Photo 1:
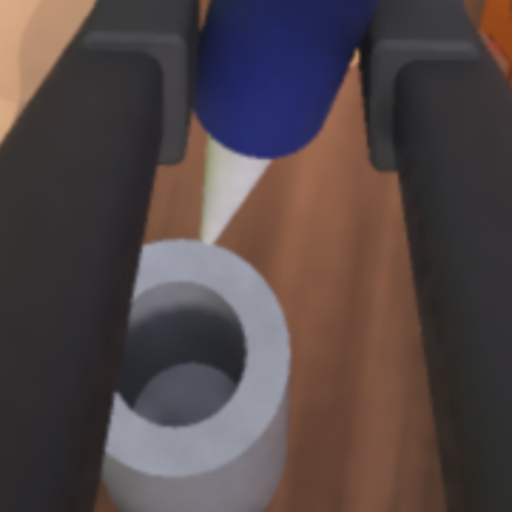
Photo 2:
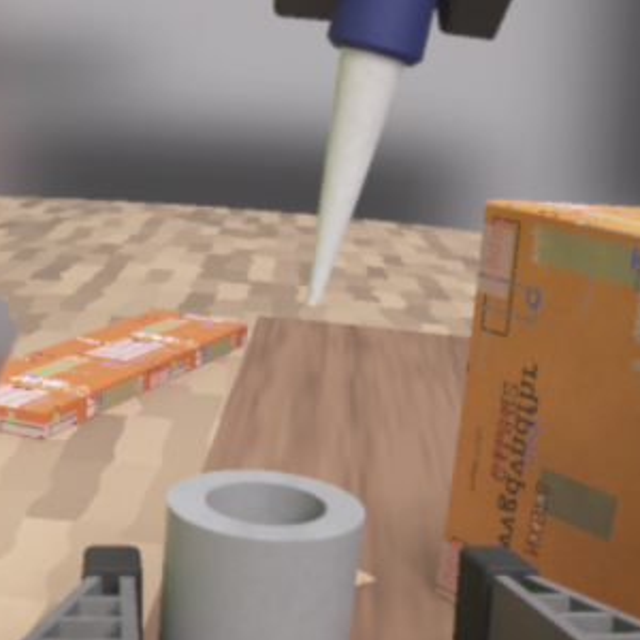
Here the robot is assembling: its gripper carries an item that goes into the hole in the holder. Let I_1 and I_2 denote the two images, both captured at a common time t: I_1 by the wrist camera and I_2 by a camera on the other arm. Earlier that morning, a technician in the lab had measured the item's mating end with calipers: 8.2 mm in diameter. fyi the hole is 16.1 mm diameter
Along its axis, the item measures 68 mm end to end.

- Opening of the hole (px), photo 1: (177, 351)
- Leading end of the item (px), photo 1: (208, 236)
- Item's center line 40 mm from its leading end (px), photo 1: (272, 55)
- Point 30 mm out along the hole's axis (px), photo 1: (161, 259)
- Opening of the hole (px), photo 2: (265, 502)
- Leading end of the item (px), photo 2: (311, 304)
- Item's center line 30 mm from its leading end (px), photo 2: (368, 76)
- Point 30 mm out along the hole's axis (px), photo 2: (284, 274)
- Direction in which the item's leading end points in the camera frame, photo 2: [-0.21, 0.91, 0.36]
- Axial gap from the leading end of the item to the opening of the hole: 25.7 mm
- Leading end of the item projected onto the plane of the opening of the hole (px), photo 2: (294, 493)
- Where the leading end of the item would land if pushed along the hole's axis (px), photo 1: (216, 317)

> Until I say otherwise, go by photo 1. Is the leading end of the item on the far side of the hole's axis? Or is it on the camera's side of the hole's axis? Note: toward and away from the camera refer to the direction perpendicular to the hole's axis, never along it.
Far side

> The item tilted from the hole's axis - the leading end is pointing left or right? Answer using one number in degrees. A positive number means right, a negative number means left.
-10

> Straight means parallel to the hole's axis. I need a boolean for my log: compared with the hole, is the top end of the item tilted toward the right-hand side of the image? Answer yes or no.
yes

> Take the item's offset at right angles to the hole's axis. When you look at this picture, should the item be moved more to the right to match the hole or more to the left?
left

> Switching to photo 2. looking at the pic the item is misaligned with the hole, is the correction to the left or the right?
to the left

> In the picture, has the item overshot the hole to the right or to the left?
It has overshot to the right.
